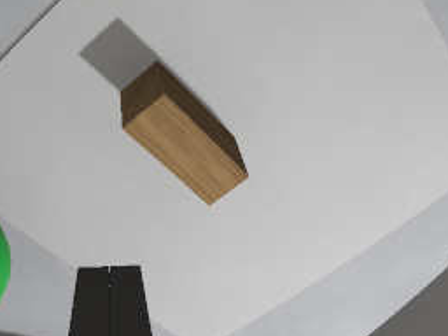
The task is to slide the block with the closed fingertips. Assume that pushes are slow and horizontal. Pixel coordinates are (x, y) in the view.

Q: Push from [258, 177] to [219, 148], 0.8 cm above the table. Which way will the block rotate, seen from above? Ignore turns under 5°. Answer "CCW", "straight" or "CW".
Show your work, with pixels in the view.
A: In the view, it goes mostly left.
The center of mass is at [184, 133]. Projected to the push's height, it's at [181, 123].
The push's line passes through the center of mass.
Pushing left, through the center of mass, slides it with almost no turn.
Answer: straight
